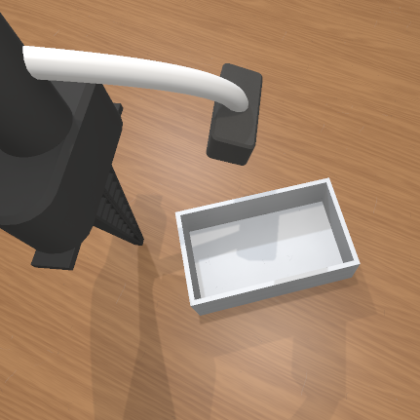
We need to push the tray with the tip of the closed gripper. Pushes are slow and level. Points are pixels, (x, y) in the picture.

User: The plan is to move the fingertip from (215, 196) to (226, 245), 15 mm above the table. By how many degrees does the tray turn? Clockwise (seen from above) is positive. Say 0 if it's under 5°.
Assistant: -21
